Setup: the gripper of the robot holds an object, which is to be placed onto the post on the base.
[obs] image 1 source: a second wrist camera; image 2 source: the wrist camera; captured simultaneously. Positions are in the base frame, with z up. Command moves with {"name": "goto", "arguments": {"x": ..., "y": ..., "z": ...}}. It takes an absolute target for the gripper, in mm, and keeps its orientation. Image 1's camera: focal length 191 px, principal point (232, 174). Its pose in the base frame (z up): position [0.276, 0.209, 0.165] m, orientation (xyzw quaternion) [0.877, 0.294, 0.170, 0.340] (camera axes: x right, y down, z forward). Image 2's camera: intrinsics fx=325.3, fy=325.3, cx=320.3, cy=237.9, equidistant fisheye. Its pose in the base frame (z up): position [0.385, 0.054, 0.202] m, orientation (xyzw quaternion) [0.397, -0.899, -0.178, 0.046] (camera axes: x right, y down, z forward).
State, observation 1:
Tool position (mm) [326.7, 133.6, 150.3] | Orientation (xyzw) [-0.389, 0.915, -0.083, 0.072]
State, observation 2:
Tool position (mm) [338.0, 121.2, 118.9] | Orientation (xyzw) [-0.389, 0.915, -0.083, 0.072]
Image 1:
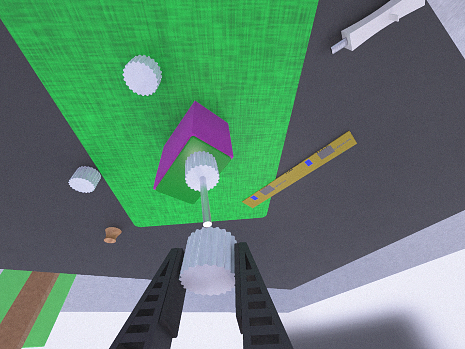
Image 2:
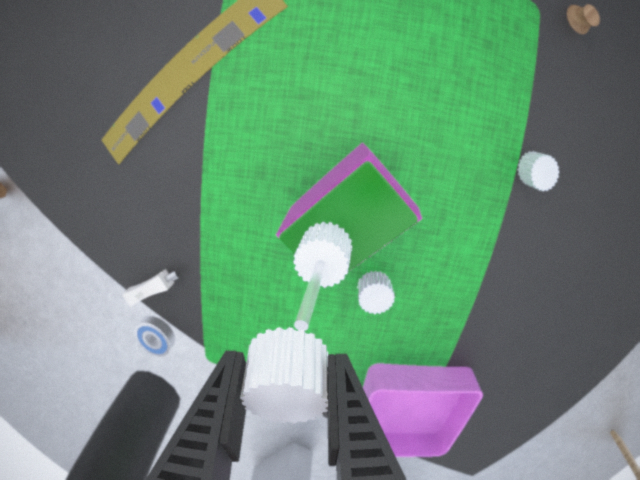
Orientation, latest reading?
[-0.389, 0.915, -0.083, 0.072]

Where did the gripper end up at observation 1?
[326.7, 133.6, 150.3]
